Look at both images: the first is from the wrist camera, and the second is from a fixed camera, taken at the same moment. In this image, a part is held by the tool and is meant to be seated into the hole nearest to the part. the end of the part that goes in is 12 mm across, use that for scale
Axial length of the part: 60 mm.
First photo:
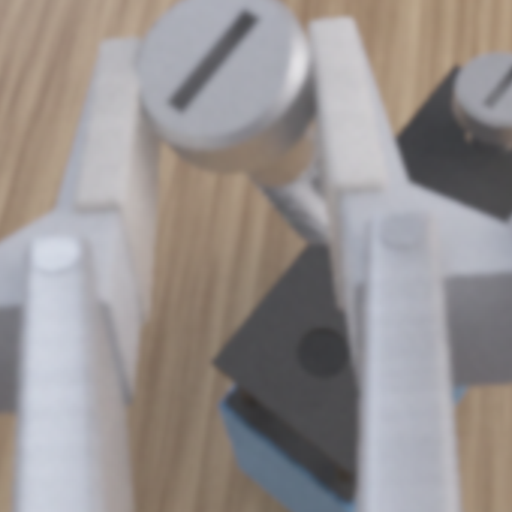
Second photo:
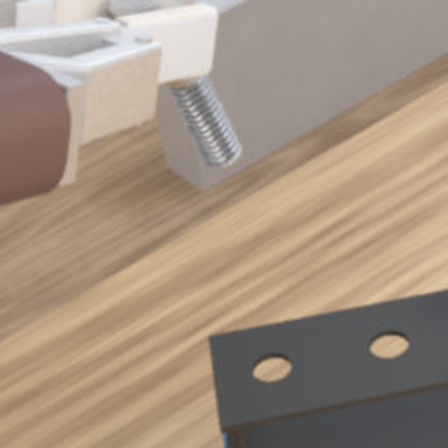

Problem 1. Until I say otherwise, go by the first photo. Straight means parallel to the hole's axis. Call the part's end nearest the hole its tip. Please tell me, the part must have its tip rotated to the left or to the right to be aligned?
To the left.

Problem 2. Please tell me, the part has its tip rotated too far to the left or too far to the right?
Too far to the right.

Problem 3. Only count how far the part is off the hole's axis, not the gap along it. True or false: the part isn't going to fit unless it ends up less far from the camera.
False

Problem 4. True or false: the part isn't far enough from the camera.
True

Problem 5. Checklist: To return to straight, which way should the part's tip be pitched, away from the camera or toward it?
The tip should be pitched 7° toward the camera.
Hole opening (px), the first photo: [322, 352]
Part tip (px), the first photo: [321, 212]
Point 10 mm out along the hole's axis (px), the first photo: [322, 339]
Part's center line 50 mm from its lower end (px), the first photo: [236, 93]
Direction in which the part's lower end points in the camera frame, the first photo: [0.34, 0.42, 0.84]
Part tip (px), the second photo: [224, 157]
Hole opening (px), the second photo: [271, 367]
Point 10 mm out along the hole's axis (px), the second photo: [267, 344]
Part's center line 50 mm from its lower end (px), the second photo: [158, 17]
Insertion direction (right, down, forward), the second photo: [0.08, 0.85, 0.52]
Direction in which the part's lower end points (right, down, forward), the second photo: [0.32, 0.83, 0.45]
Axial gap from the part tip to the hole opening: 88.0 mm
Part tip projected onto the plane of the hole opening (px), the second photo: [263, 376]
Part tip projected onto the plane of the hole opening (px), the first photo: [326, 370]
